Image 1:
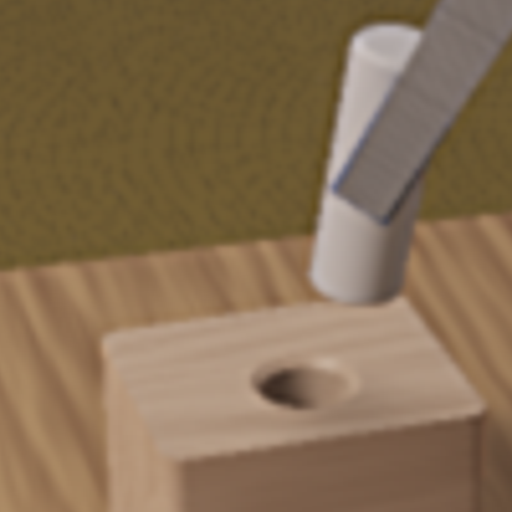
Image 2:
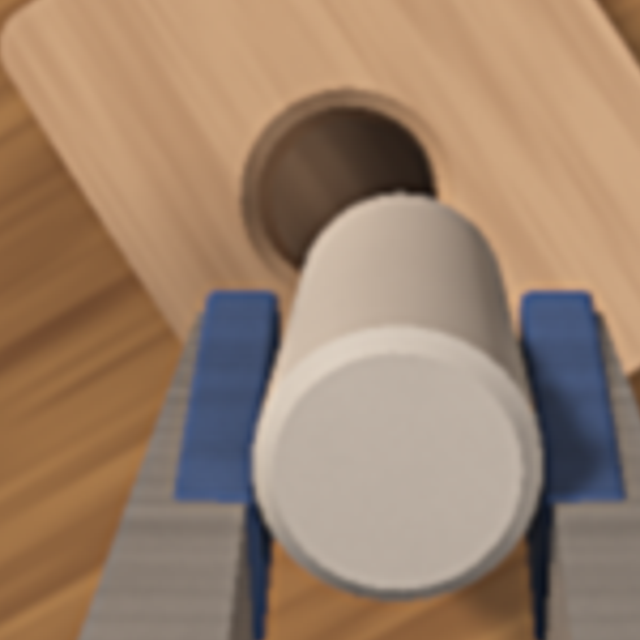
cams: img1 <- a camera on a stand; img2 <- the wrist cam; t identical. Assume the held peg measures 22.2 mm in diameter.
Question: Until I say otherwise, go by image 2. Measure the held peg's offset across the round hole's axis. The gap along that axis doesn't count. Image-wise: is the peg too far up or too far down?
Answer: Too far down

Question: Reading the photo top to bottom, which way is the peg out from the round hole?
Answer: Toward the bottom

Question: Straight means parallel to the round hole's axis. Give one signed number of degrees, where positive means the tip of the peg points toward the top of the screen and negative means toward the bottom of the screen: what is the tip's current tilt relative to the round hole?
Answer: 10.5
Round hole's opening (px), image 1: (304, 381)
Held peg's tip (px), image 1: (355, 286)
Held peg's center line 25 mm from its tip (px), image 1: (372, 195)
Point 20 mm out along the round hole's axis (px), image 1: (303, 307)
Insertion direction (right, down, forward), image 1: [0.05, 0.95, 0.32]
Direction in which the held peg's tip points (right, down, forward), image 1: [-0.12, 0.91, 0.39]
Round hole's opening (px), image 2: (347, 195)
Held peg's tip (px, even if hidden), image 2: (402, 292)
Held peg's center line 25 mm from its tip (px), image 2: (401, 346)
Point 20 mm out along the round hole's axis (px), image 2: (342, 192)
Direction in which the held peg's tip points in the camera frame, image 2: [0.01, -0.19, 0.98]
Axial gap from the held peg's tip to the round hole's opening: 23.6 mm
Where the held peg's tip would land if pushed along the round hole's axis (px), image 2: (402, 286)
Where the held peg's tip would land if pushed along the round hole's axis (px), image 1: (356, 374)

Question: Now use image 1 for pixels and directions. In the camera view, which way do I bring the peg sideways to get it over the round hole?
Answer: To the left

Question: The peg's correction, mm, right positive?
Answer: -12.5 mm

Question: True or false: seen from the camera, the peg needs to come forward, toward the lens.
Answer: True

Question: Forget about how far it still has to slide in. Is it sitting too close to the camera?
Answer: No
